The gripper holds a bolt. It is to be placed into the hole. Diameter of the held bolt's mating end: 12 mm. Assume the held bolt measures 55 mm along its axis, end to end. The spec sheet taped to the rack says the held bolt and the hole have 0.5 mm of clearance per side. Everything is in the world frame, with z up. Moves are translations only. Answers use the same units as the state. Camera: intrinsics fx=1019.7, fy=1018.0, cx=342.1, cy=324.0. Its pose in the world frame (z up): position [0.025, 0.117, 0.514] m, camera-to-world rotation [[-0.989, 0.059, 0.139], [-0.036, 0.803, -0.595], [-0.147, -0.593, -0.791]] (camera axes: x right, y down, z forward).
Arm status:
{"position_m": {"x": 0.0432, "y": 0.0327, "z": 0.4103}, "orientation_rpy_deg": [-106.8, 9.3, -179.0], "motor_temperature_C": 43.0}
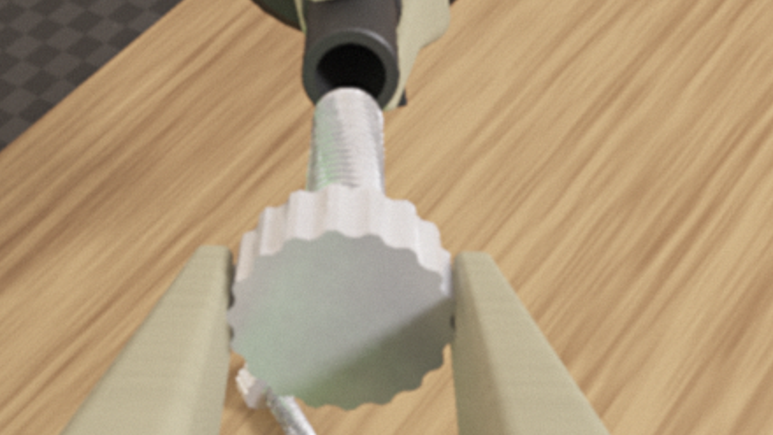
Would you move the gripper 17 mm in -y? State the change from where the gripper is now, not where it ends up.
{"x": 0.0000, "y": -0.0170, "z": 0.0000}
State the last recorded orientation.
[-106.8, 9.3, -179.0]
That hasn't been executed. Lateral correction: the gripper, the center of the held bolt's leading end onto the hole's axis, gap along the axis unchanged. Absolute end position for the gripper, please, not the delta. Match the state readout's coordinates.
{"x": 0.0428, "y": 0.0327, "z": 0.4103}
